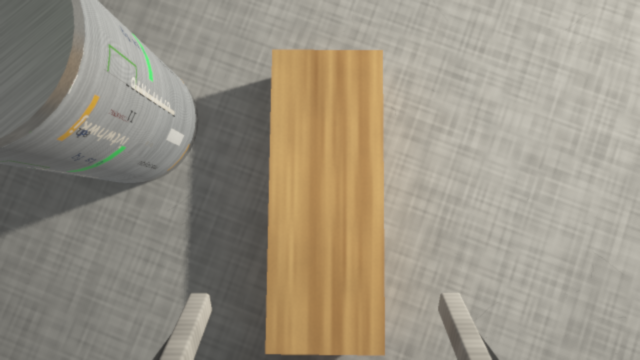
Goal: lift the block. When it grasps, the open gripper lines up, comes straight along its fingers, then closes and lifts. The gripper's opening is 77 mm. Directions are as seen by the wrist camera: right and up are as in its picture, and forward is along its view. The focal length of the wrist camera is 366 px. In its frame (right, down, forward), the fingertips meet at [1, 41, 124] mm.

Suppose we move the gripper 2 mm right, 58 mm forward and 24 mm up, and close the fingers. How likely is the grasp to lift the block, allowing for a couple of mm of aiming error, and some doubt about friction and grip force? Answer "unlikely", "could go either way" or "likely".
could go either way

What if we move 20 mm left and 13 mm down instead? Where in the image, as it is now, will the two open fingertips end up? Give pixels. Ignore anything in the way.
[151, 341] and [378, 341]
